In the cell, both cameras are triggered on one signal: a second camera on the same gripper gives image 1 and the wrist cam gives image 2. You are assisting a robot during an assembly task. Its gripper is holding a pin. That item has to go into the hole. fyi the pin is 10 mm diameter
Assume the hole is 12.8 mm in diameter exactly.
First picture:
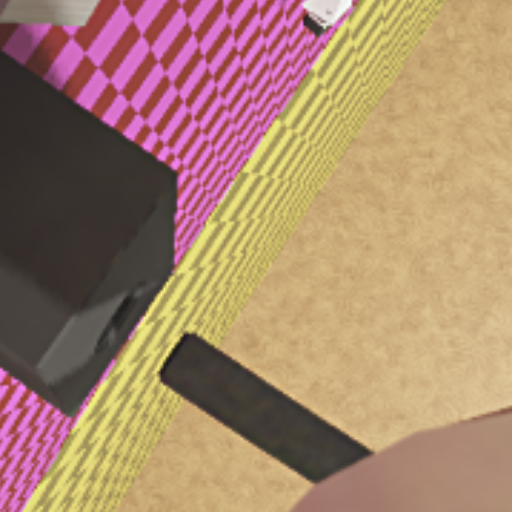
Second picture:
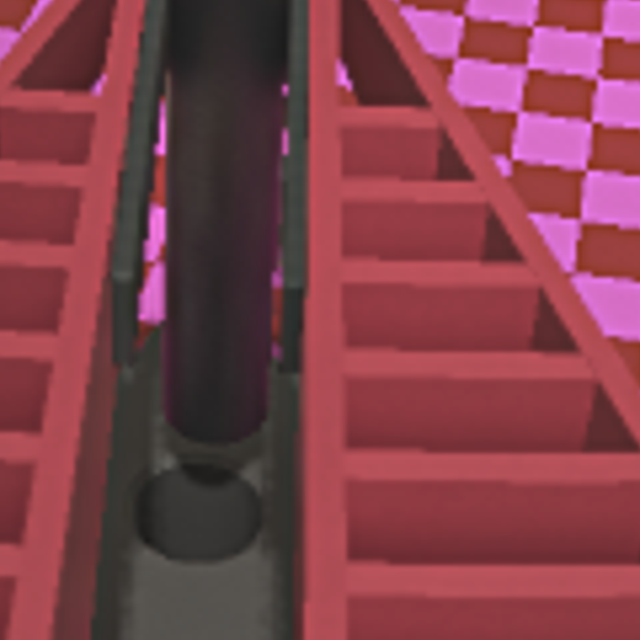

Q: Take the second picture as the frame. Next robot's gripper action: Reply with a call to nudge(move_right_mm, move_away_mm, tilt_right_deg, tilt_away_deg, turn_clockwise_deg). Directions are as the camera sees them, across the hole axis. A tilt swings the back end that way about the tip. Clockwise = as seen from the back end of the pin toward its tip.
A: nudge(-1.5, -4.0, 0, -1, 0)
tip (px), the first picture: (171, 353)
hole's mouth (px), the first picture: (120, 316)
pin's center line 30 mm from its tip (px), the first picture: (323, 454)
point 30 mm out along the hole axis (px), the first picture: (274, 421)
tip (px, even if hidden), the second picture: (215, 413)
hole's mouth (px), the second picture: (198, 507)
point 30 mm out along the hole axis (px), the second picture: (201, 294)
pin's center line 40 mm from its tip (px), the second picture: (226, 88)
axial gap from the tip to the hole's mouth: 9.7 mm
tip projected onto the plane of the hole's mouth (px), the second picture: (214, 477)
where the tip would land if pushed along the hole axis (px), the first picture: (123, 319)
